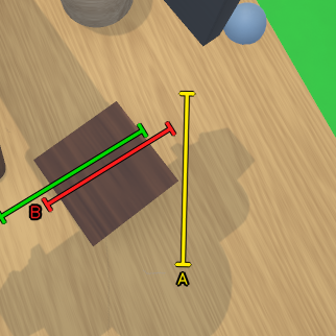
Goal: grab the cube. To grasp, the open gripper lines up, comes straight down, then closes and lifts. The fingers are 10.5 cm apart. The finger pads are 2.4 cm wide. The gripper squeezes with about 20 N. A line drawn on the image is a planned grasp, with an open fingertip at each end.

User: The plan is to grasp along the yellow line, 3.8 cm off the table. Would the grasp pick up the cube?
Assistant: No
